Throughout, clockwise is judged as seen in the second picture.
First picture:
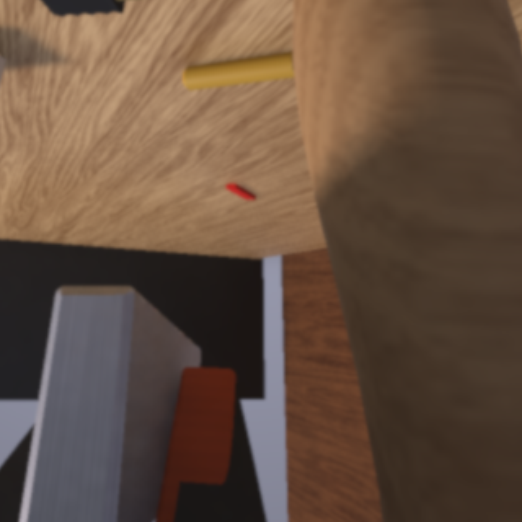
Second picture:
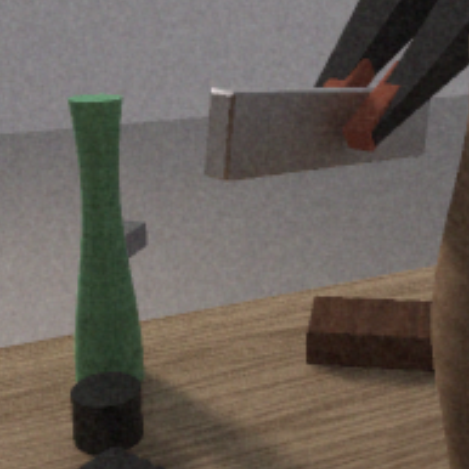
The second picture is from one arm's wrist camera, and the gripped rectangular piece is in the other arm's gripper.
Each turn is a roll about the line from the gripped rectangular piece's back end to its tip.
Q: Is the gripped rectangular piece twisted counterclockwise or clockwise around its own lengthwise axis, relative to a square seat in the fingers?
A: Clockwise

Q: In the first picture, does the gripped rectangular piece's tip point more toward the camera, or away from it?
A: Away
